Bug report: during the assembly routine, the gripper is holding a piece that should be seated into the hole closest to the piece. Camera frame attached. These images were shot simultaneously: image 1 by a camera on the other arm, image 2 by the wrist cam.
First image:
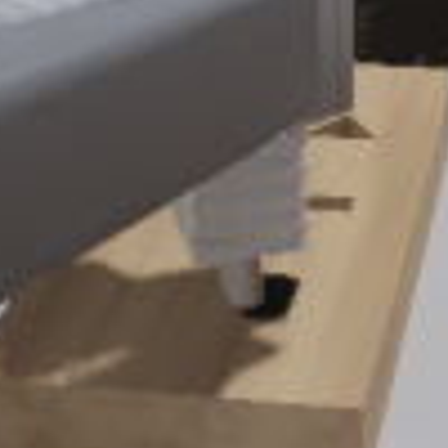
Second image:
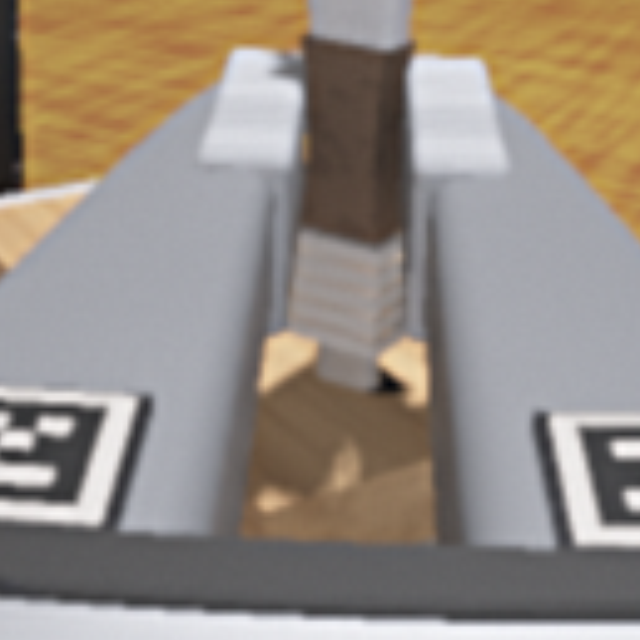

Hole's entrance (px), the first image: (269, 295)
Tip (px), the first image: (240, 289)
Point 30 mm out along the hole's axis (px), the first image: (260, 29)
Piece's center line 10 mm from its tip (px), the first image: (236, 206)
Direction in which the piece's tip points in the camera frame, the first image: [0.03, 0.83, 0.56]
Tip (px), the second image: (347, 378)
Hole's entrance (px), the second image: (371, 376)
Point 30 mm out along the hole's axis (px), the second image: (381, 155)
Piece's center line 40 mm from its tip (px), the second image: (357, 77)
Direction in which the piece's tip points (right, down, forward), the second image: [-0.04, 0.95, 0.32]
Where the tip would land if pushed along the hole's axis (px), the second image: (347, 379)
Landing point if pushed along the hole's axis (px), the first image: (240, 291)
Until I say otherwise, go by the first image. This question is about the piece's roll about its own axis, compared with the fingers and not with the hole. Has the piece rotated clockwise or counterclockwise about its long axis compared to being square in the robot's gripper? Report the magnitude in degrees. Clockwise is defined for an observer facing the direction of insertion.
Clockwise, 31.3°
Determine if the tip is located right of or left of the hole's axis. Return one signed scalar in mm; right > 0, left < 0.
-3.1
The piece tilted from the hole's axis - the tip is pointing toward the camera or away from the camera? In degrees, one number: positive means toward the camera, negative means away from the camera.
+0.1
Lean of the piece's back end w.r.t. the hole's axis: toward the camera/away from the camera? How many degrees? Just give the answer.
Away, 0.1°
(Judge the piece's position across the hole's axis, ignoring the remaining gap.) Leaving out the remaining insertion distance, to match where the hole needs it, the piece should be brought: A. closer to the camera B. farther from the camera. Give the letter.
A
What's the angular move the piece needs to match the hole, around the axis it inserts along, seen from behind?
24.6 degrees clockwise
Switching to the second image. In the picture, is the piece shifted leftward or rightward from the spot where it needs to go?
It's shifted leftward.
